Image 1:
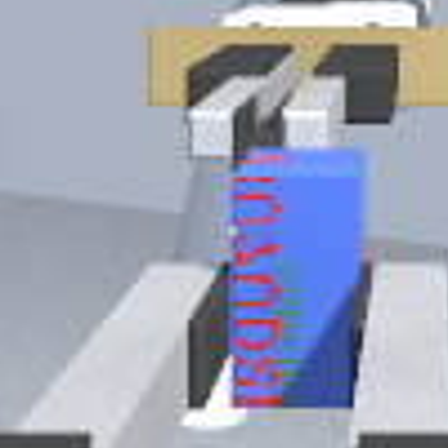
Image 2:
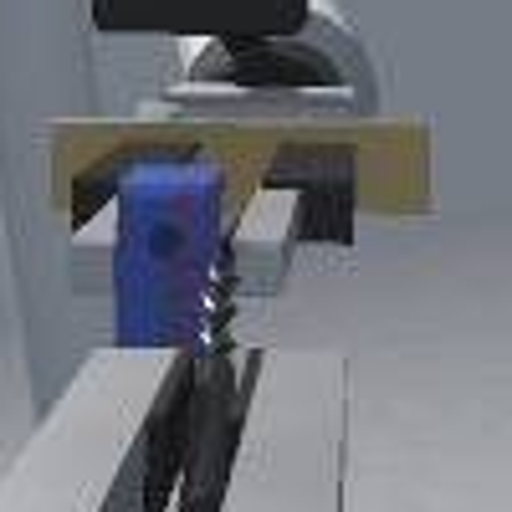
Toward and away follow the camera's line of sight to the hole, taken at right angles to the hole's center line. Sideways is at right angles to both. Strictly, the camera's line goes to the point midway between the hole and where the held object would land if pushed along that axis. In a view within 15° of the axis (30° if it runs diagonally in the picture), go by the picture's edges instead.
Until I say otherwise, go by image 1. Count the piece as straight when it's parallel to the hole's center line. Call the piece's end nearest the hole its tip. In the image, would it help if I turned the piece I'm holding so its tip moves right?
No

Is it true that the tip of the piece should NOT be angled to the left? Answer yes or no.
no

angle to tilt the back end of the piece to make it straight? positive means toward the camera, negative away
+7°

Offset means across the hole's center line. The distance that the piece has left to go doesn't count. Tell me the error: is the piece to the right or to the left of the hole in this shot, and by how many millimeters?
To the left, 10.7 millimeters

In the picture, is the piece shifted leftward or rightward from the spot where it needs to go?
It's shifted leftward.
